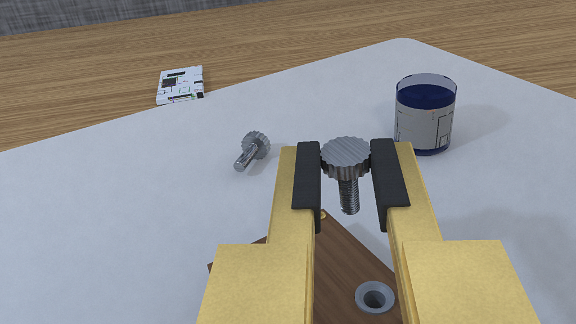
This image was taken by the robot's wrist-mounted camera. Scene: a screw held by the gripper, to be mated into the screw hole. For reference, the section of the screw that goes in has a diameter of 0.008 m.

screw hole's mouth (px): (374, 296)
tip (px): (350, 208)
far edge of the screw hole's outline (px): (374, 287)
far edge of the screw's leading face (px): (350, 202)
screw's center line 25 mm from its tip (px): (346, 161)
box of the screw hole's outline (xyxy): [363, 287, 385, 305]
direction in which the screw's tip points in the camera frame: [0.15, 0.78, 0.60]
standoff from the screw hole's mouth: 22.2 mm
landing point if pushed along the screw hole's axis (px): (351, 247)
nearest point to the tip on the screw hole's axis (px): (375, 256)
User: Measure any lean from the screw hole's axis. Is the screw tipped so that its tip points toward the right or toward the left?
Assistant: Its tip points toward the right.
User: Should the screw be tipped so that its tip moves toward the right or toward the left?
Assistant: Its tip should move toward the left.
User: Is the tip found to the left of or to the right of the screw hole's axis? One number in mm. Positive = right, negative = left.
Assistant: -9.3
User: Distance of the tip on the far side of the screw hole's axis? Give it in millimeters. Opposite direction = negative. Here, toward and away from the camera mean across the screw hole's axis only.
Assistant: 25.8
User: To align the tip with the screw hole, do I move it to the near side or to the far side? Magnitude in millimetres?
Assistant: near side, 25.8 mm
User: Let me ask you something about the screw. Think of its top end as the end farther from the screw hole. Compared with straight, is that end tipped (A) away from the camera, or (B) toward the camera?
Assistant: B
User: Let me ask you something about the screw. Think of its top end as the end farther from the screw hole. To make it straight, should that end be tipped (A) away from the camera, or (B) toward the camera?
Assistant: A
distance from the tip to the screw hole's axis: 27.5 mm
